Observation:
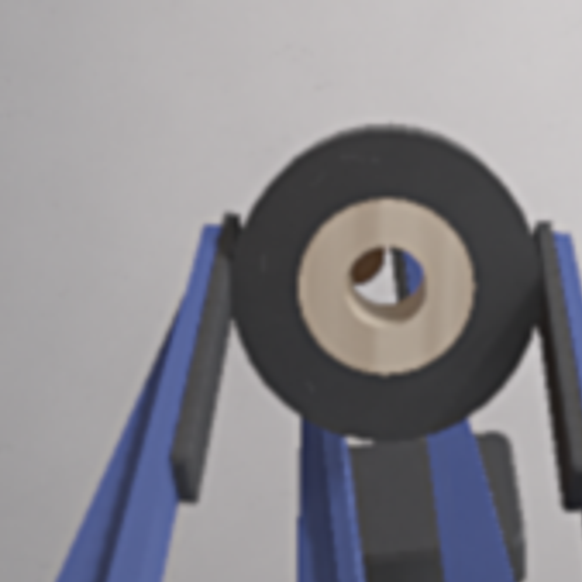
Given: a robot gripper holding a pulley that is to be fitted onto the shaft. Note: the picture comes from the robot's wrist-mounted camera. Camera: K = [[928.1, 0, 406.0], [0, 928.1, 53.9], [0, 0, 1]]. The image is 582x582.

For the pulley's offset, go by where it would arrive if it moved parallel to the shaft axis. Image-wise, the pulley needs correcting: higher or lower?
Higher
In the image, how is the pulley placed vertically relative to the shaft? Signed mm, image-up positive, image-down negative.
-1.5 mm
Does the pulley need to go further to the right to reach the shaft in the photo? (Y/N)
N
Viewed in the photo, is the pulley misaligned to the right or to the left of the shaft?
Right
